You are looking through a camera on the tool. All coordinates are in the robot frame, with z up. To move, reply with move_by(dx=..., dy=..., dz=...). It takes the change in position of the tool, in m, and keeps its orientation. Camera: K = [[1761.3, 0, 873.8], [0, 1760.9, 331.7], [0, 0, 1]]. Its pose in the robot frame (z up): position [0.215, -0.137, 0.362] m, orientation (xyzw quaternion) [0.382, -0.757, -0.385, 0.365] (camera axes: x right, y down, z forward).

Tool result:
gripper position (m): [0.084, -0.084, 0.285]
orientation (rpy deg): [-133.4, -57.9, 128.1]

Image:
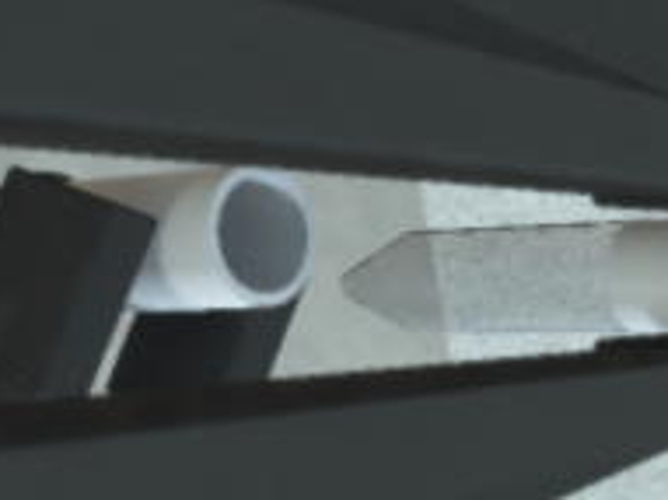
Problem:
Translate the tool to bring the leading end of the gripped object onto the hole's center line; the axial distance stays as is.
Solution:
move_by(dx=-0.001, dy=-0.003, dz=-0.006)
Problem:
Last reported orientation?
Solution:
[-133.4, -57.9, 128.1]
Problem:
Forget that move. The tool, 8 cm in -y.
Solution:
move_by(dx=0.000, dy=-0.080, dz=0.000)
